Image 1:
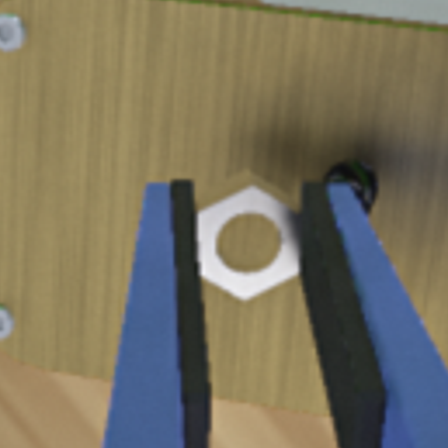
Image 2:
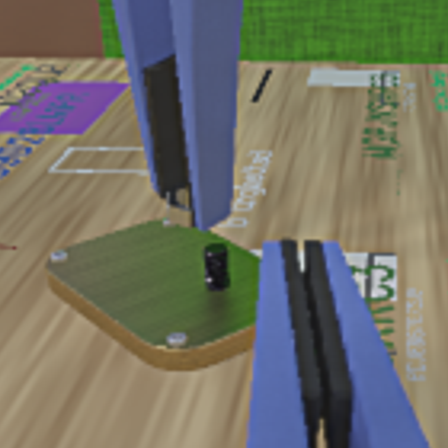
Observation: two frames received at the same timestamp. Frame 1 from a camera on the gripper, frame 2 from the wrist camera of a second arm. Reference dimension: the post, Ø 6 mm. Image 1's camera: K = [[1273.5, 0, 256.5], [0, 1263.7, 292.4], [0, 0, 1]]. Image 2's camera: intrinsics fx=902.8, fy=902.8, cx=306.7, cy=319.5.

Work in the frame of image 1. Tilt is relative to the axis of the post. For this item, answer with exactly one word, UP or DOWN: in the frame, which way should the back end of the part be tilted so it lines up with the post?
UP
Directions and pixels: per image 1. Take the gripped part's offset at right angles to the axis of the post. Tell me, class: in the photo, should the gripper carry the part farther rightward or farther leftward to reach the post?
It should carry it farther rightward.
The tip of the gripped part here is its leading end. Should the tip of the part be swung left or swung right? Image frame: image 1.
It should be swung right.
